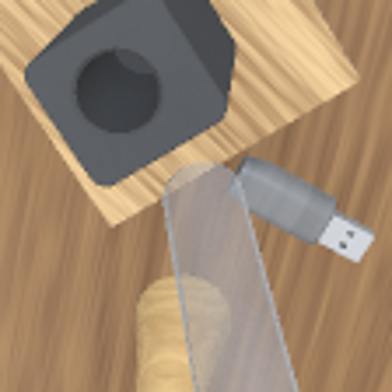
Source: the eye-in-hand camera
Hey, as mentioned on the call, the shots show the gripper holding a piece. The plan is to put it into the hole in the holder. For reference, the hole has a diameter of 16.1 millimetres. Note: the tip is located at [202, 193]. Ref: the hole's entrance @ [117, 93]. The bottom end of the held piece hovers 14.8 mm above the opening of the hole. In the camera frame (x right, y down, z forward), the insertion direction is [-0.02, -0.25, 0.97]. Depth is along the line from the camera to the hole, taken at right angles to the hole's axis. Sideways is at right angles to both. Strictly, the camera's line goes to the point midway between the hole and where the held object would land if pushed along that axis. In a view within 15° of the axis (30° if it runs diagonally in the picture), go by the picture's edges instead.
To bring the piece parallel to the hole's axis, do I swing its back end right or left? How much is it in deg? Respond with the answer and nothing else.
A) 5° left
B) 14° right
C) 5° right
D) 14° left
D
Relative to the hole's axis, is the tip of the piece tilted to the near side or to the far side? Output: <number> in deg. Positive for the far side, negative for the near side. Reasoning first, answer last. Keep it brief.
Tip at [202, 193]
30 mm back along its center line: [224, 297]
If it were straight, that would be at [190, 258]
The difference has a component of 29.9 px to the far side
At about 5.93 px/mm, that's 29.9 / 5.93 = 5.0 mm
Its back end leans asin(5.0 / 30) = 10° that way, so its tip points to the near side
Final answer: -10
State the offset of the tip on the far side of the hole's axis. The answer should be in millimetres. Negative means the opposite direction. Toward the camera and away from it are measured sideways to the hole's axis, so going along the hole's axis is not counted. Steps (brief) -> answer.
Tip at [202, 193], hole at [117, 93]
Gap along the axis ≈ 14.8 mm
Pushed straight in, it lands at [206, 167]
Its miss has a component of 40.5 px to the far side
Scale that way ≈ 5.05 px/mm
Offset = 40.5 / 5.05 = 8.0 mm
Final answer: 8.0
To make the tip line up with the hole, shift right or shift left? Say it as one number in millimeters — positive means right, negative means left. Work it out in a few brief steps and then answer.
Tip at [202, 193], hole at [117, 93]
Gap along the axis ≈ 14.8 mm
Pushed straight in, it lands at [206, 167]
Its miss has a component of 109.1 px right
Scale that way ≈ 5.27 px/mm
Offset = 109.1 / 5.27 = 20.7 mm
Final answer: -20.7
